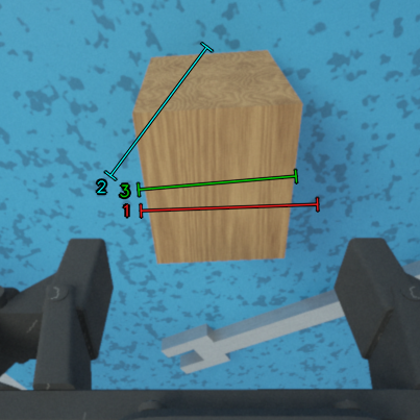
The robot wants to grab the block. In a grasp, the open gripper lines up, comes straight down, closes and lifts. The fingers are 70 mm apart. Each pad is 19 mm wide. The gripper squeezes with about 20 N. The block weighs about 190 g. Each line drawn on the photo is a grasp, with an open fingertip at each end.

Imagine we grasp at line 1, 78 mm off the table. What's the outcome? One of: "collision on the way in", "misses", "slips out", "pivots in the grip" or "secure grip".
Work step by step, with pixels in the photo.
Open fingertips: (140, 210) and (317, 204)
Way in: clear.
Between the pads: nothing. They close 6 mm short of it.
Answer: misses
